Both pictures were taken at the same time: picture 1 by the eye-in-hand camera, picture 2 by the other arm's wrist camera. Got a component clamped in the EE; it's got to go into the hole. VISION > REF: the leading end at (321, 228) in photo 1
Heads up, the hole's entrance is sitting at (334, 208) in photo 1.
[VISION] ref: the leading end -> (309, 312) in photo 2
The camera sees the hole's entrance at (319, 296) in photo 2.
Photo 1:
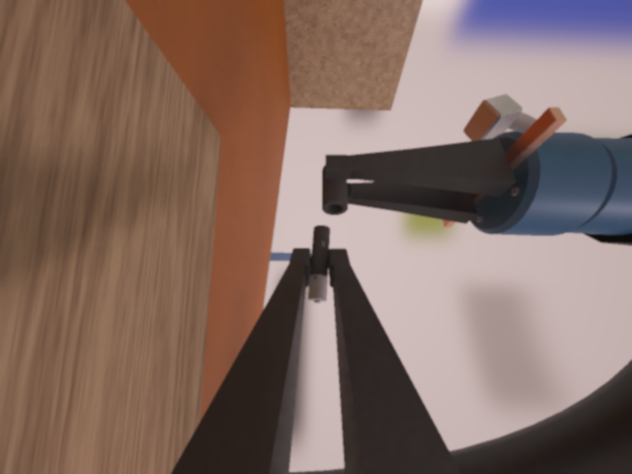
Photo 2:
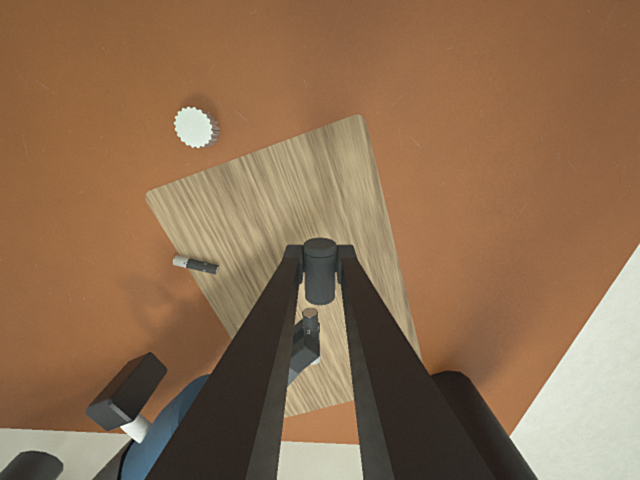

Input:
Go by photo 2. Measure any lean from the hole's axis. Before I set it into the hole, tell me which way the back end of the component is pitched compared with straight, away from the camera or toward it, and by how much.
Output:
Away from the camera by 2.8°

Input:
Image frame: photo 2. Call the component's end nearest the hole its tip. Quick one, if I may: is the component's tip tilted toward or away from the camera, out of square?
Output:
Toward

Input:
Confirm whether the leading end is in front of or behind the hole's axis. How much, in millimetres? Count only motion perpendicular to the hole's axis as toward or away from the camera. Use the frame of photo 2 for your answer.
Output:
Behind, 9.0 mm

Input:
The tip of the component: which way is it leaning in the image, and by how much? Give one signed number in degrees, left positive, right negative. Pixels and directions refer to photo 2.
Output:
3.0°
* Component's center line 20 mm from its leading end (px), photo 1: (319, 258)
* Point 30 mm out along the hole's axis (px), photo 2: (319, 335)
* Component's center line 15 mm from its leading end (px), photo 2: (311, 329)
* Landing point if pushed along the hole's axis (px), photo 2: (309, 288)
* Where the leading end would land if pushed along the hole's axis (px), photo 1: (322, 203)
